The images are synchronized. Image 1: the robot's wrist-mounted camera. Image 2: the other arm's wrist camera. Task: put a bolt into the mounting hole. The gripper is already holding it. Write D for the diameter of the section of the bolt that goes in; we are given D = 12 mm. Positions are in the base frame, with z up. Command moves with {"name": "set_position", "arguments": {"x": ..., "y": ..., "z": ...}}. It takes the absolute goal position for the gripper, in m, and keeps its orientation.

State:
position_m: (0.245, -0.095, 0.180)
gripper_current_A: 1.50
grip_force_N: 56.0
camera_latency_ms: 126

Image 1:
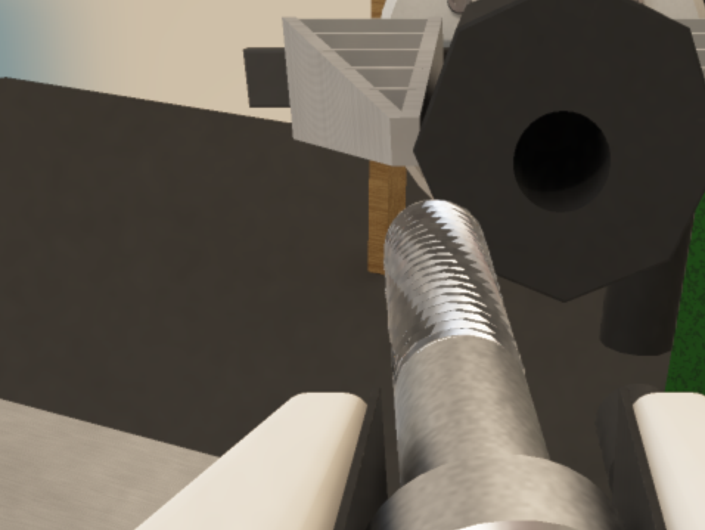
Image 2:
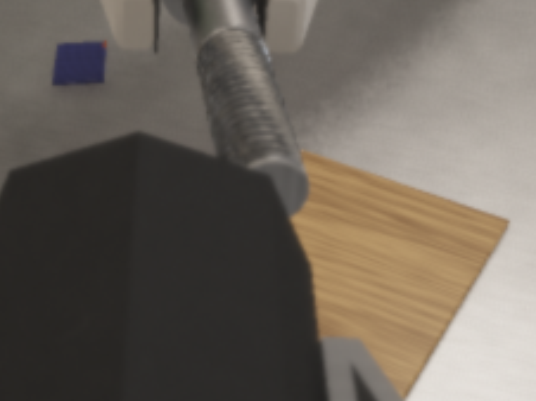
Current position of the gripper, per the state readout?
(0.245, -0.095, 0.180)
